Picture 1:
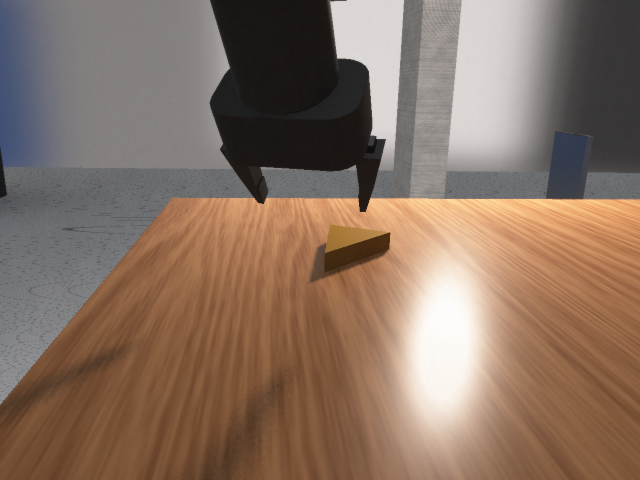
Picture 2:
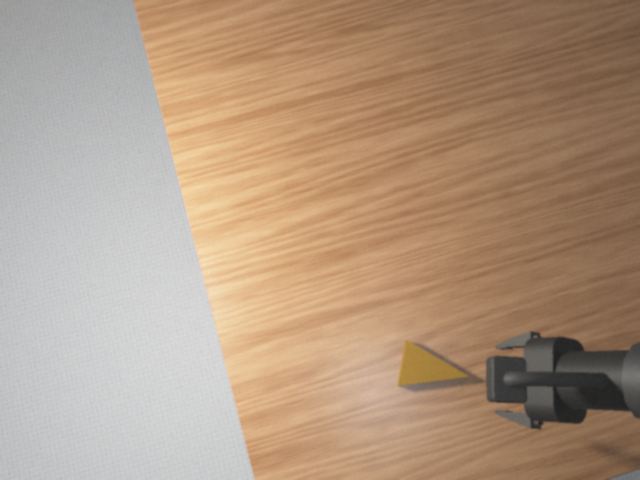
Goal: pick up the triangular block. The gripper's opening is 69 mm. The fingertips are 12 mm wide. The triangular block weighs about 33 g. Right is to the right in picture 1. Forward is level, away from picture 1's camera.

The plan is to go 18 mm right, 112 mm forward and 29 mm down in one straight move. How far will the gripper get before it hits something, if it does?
All the way
